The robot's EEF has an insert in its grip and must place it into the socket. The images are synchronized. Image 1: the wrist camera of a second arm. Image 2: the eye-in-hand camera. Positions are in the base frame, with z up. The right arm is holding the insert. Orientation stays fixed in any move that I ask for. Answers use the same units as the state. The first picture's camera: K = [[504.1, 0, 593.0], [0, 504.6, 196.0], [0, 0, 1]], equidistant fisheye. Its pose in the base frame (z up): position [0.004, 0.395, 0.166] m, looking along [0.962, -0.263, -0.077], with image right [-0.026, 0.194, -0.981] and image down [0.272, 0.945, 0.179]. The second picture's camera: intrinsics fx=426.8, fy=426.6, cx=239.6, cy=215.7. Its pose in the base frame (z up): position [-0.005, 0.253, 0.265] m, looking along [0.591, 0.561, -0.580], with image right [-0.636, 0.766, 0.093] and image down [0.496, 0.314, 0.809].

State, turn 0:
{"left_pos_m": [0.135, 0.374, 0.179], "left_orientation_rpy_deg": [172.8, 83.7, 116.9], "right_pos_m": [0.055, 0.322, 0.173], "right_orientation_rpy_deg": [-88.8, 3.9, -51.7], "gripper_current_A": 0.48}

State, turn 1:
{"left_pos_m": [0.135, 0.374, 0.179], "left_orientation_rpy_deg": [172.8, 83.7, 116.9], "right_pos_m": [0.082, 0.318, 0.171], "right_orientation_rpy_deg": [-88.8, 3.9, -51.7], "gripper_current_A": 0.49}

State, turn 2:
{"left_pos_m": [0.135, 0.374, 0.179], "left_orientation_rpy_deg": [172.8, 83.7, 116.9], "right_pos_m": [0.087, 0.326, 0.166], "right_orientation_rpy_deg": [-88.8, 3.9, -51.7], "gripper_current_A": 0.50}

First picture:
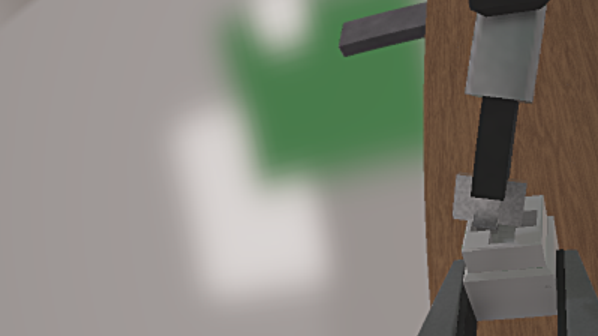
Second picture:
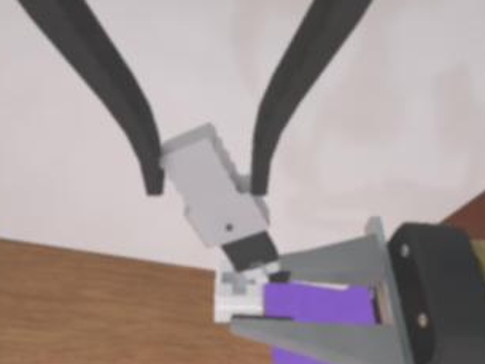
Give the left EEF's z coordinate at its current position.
0.179
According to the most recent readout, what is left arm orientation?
[172.8, 83.7, 116.9]
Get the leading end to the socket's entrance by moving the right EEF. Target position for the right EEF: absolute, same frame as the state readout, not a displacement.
[0.100, 0.323, 0.164]
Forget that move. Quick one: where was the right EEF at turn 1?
[0.082, 0.318, 0.171]
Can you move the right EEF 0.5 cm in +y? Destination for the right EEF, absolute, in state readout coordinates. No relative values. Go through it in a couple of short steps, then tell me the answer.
Now at [0.087, 0.326, 0.166]
Move by [0.000, 0.005, 0.000]
x: 0.087 + 0.000 = 0.087
y: 0.326 + 0.005 = 0.331
z: 0.166 + 0.000 = 0.166
So: [0.087, 0.331, 0.166]
